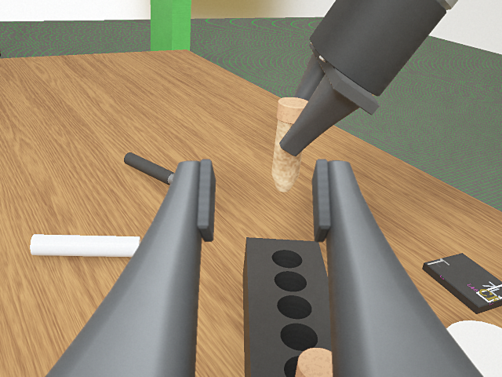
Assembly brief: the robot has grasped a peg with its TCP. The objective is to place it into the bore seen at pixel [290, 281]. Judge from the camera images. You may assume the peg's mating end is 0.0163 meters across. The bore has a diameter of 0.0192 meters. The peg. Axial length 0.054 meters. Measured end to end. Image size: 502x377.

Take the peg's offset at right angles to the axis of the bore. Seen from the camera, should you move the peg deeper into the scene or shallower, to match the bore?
Shallower
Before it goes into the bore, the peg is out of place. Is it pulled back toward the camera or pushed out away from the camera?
Pushed out
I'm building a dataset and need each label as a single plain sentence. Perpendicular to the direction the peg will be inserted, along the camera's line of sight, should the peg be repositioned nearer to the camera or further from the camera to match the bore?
It should be repositioned nearer to the camera.
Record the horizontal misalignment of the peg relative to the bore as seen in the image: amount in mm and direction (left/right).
12 mm left
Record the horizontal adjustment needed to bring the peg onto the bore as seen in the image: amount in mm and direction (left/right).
12 mm right
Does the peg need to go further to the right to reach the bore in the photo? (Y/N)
Y
